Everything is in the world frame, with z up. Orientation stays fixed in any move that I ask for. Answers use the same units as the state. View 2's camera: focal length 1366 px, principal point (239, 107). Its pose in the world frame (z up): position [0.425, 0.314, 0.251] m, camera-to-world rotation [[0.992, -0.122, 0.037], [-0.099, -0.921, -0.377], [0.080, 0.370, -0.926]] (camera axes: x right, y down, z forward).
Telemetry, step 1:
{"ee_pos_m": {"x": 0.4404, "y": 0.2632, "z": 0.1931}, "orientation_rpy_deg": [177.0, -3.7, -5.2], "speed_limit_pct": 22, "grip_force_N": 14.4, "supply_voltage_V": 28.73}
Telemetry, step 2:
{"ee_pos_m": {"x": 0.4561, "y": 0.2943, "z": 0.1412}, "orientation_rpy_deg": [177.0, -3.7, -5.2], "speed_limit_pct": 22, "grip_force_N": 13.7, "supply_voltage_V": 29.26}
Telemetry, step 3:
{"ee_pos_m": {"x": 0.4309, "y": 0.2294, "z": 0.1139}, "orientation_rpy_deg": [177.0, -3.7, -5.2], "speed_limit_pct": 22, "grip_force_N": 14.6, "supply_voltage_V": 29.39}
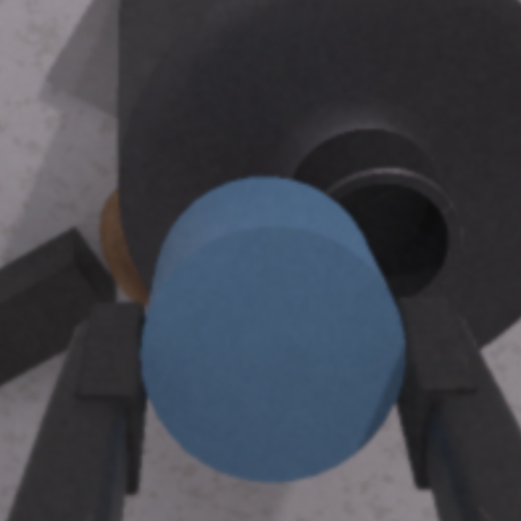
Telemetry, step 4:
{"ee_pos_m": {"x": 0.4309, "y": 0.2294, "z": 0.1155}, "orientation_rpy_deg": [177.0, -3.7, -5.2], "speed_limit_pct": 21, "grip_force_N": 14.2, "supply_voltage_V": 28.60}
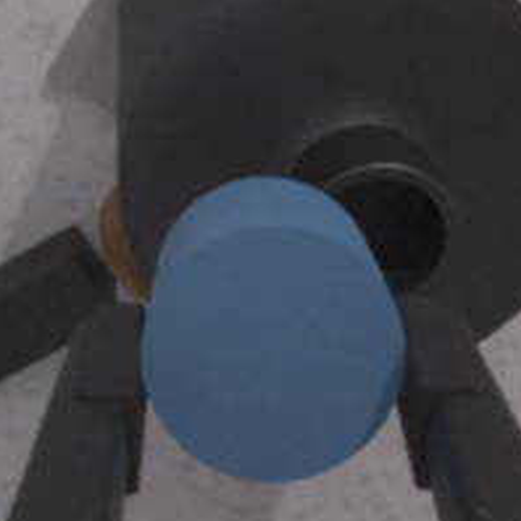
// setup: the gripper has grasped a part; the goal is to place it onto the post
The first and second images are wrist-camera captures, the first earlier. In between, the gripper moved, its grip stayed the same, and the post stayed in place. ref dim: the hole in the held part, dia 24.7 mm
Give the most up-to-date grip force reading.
14.2 N
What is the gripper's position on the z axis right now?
0.1155 m
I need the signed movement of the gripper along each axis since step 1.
{"x": -0.0095, "y": -0.0338, "z": -0.0776}
